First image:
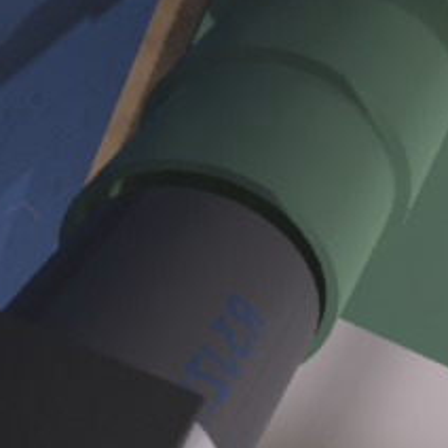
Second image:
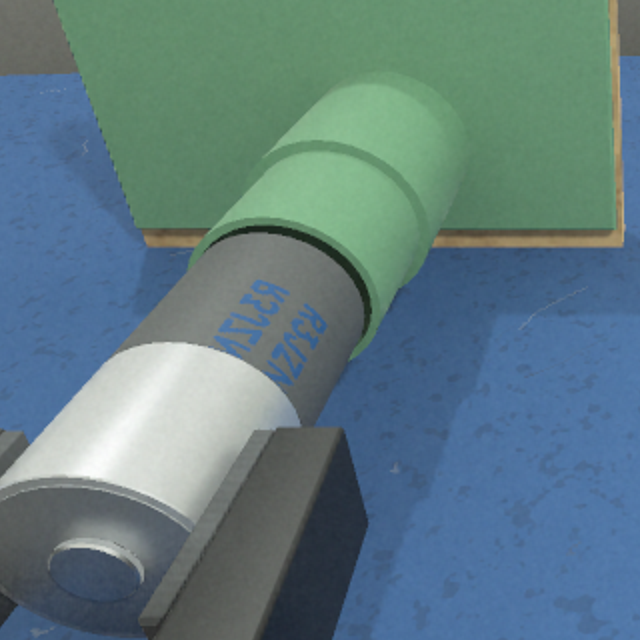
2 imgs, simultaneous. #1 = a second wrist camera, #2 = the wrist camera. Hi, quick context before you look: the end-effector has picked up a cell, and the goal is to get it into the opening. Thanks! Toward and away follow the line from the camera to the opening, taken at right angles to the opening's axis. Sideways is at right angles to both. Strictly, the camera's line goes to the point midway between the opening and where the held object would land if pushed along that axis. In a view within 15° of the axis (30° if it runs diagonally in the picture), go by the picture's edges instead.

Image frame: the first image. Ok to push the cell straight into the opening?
Yes. It's lined up and straight, so push it straight in.
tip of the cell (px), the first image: (196, 288)
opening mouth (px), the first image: (200, 277)
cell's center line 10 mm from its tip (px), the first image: (158, 345)
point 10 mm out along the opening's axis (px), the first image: (162, 332)
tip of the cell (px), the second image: (279, 303)
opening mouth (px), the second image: (285, 298)
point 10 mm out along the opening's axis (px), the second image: (259, 335)
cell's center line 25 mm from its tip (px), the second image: (207, 409)
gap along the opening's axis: 1.9 mm
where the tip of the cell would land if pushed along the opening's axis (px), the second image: (284, 296)
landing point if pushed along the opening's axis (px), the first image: (203, 278)
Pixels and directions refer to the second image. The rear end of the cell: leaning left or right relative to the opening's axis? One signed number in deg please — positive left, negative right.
-0.4
